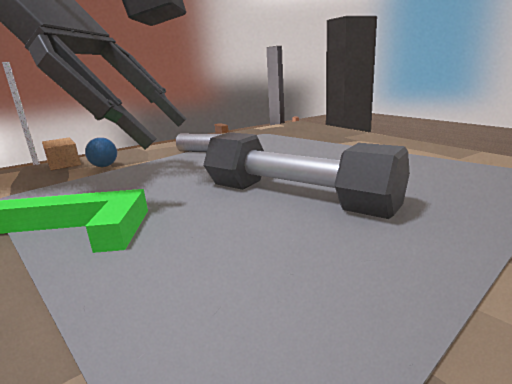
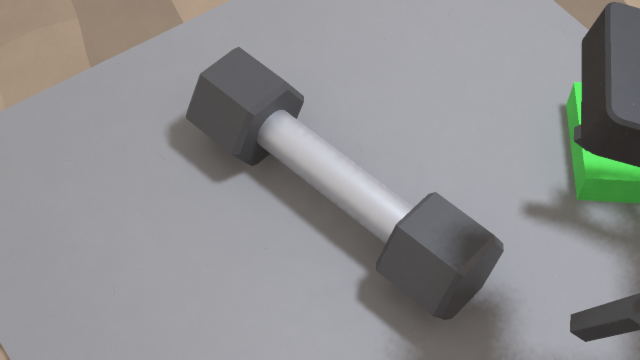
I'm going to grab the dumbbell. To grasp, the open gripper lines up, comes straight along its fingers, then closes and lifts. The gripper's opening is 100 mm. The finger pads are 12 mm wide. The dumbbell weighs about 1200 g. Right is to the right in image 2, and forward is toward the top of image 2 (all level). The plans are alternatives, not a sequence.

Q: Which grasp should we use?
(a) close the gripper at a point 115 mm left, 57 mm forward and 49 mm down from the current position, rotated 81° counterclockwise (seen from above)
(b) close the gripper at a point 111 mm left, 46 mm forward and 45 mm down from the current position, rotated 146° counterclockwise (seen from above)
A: (b)

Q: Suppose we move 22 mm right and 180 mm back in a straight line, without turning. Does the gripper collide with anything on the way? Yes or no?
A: No

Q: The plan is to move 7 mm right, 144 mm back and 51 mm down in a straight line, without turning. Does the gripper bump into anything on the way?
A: Yes

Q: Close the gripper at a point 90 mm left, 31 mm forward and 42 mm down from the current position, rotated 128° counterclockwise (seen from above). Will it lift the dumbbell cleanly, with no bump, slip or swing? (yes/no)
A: no

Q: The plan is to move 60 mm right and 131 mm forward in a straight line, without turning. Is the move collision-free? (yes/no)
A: yes

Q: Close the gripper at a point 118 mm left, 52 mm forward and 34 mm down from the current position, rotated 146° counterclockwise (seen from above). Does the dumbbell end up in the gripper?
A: Yes.
